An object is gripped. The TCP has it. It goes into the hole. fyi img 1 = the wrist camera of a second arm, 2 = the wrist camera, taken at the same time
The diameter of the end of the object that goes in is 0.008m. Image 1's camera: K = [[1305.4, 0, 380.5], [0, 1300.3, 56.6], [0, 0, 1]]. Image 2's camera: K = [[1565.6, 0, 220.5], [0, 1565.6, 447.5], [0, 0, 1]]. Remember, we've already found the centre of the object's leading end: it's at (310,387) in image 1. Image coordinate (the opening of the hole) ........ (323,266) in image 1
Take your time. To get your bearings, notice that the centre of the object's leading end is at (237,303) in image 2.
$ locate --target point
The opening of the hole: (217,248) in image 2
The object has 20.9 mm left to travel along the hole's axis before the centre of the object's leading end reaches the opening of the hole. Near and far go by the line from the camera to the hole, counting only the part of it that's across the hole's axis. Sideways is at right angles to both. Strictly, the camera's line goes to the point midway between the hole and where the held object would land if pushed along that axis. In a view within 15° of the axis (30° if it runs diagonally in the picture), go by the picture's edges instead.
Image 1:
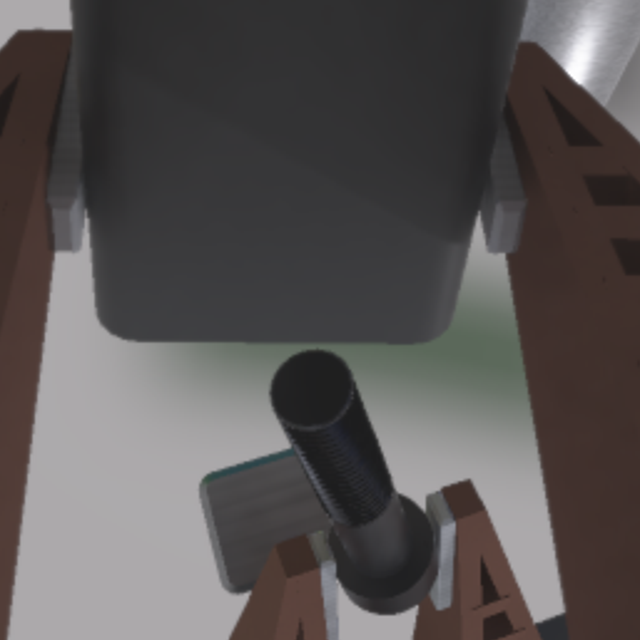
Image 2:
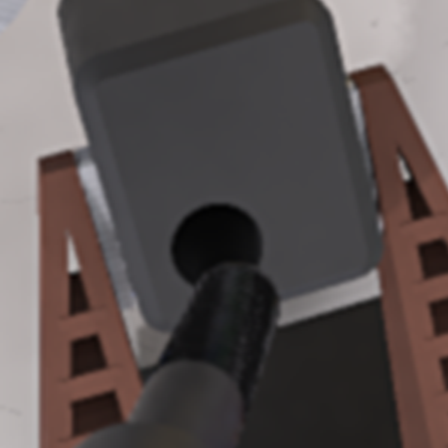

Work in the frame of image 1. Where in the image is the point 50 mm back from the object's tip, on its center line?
(388,561)

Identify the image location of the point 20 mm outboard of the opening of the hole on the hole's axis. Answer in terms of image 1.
(307,404)

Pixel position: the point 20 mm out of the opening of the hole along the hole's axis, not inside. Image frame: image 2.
(246,321)

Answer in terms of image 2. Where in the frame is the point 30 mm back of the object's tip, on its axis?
(182,432)

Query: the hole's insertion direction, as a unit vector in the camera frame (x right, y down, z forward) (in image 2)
[-0.13, -0.44, 0.89]

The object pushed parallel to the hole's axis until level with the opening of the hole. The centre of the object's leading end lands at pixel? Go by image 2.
(207,228)

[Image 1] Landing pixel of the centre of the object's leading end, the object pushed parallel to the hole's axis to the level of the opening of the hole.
(327,242)

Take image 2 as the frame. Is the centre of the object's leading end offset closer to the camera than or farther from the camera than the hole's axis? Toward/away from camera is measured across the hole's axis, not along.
Closer

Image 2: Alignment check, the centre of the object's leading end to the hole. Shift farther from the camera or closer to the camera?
Farther

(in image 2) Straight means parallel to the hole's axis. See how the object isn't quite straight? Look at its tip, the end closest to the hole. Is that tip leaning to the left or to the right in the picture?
Right

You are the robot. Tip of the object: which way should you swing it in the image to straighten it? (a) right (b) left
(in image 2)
b

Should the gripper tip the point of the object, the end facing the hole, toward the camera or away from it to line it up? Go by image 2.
Toward the camera

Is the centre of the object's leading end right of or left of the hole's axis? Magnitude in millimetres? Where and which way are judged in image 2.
Left, 0.1 mm
